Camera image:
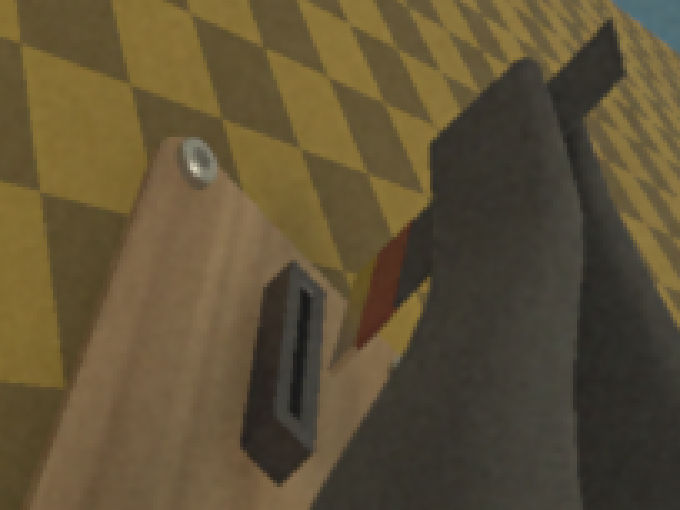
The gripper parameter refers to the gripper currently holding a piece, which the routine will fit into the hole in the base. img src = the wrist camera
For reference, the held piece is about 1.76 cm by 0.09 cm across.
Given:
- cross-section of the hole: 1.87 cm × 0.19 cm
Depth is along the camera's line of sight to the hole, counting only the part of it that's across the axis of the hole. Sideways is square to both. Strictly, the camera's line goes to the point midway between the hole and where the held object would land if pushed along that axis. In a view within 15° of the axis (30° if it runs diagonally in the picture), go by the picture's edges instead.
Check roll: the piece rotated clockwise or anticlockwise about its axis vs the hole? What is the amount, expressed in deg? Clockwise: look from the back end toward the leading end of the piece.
Clockwise, 12 deg
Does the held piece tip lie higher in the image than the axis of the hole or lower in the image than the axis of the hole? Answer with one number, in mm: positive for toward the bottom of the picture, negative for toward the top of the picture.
1
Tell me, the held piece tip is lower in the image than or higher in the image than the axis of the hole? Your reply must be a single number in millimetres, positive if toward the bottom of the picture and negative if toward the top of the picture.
1
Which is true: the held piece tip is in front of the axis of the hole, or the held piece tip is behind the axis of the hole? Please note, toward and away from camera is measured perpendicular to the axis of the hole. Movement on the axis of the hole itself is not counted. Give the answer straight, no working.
In front
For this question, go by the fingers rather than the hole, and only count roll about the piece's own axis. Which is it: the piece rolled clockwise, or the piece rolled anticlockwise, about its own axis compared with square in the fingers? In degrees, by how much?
Clockwise, 12 deg
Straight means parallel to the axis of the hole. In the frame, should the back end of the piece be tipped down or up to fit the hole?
down
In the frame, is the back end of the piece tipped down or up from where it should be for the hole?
up
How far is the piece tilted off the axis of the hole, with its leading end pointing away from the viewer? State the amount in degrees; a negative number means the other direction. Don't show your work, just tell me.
1
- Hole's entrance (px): [302, 347]
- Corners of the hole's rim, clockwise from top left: [303, 283], [313, 293], [301, 422], [290, 410]
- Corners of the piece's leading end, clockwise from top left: [355, 276], [359, 282], [333, 378], [327, 371]
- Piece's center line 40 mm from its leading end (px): [583, 78]
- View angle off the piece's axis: 63 deg
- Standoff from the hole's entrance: 7 mm
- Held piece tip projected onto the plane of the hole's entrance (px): [303, 362]
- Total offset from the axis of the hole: 2 mm
